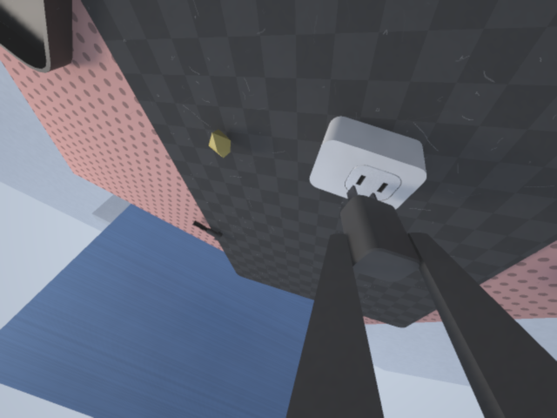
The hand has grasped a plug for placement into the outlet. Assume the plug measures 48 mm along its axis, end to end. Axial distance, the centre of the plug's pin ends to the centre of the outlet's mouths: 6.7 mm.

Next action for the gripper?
Tilt the plug's back end 16° left and 5° farther from the camera, pivoting on its tip. Roll it 10° counterclockwise, as seen from its back end. Move the plug 5.2 mm right and 1.1 mm closer to the camera. Then push it straight in.
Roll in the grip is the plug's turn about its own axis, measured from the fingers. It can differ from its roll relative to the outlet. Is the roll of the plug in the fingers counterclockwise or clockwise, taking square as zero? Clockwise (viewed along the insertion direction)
clockwise
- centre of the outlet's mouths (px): (371, 184)
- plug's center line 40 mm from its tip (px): (379, 250)
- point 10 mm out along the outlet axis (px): (370, 196)
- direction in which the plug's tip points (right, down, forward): [0.09, -0.67, 0.73]
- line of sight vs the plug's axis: 40°
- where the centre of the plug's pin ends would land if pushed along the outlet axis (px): (361, 184)
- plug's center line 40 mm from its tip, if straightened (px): (352, 253)
